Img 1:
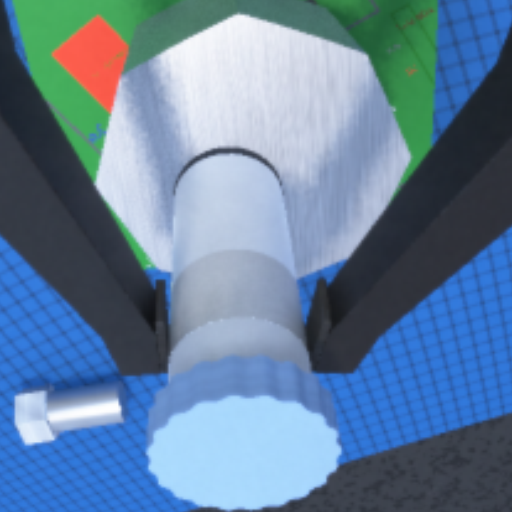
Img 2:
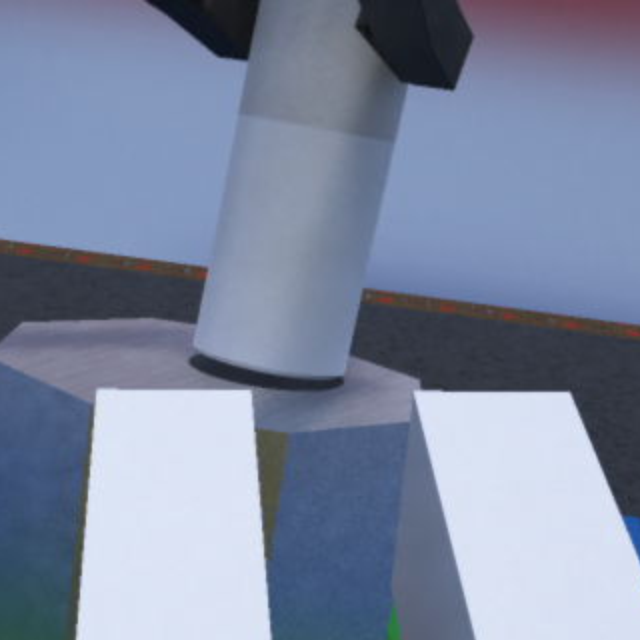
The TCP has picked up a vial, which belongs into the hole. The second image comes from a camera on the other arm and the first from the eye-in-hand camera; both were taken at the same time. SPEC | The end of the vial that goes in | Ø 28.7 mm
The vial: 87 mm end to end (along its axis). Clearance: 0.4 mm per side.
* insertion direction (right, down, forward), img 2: [-0.11, 0.94, 0.33]

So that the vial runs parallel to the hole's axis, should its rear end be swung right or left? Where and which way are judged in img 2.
left
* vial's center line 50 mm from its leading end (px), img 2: [324, 90]
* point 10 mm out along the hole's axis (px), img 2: [274, 318]
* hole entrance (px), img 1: [228, 195]
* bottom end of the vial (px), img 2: [267, 363]
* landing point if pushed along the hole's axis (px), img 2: [266, 370]
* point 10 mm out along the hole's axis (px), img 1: [230, 212]
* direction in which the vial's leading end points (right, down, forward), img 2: [-0.18, 0.95, 0.26]
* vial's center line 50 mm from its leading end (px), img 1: [236, 320]
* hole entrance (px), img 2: [266, 370]
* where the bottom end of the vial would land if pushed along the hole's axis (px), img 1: [228, 195]
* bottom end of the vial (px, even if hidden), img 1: [228, 197]

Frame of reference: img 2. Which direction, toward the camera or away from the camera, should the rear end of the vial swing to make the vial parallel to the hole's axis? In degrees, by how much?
toward, 4°

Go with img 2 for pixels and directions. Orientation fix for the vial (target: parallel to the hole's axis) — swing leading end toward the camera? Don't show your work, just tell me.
no

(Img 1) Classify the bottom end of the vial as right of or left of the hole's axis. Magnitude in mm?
left, 0.1 mm
